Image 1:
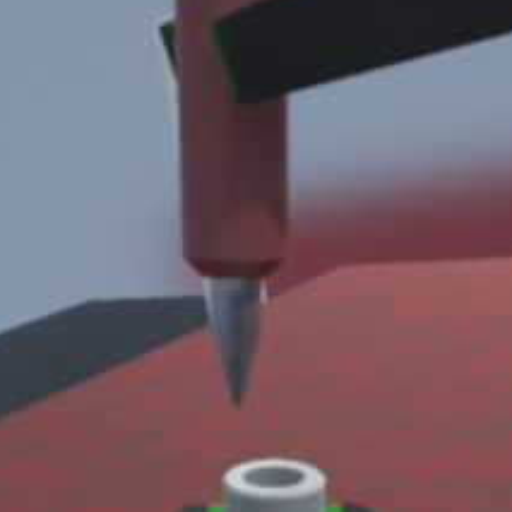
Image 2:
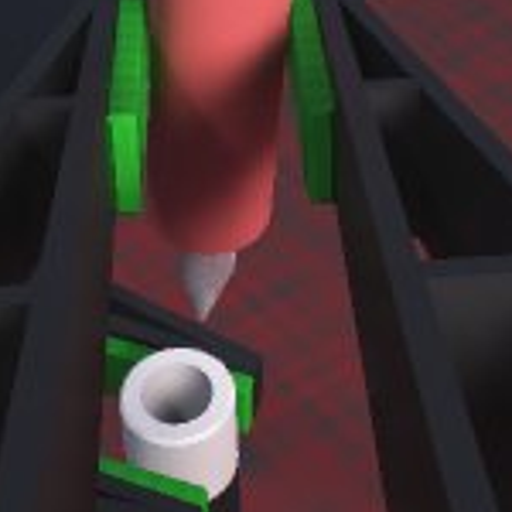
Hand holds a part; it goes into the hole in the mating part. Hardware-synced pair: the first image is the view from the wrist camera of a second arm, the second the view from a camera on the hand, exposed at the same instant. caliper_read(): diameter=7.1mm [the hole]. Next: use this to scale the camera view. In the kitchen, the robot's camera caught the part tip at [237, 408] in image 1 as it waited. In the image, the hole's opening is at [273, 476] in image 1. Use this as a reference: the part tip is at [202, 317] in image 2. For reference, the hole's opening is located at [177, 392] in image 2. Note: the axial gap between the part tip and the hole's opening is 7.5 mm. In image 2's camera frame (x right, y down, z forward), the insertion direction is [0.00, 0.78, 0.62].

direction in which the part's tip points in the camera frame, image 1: [-0.01, 0.96, 0.29]
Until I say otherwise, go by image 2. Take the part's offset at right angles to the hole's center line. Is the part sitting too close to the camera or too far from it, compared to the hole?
Too far
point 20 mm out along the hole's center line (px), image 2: [165, 257]
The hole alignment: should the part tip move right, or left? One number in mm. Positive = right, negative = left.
-3
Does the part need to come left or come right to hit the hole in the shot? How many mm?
Left, 3 mm
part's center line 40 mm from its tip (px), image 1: [231, 8]
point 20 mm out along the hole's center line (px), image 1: [272, 296]
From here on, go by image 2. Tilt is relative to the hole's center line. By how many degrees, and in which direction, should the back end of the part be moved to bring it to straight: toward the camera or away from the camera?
2°, away from the camera
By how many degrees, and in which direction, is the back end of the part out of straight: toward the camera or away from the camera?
2°, toward the camera
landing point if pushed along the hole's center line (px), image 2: [205, 365]
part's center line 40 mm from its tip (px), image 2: [219, 6]
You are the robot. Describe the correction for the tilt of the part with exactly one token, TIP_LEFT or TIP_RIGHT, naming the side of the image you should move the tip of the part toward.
TIP_RIGHT
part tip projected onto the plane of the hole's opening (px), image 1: [239, 472]
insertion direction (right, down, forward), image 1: [-0.01, 0.93, 0.37]
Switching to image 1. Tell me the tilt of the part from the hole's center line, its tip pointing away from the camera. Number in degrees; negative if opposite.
-5
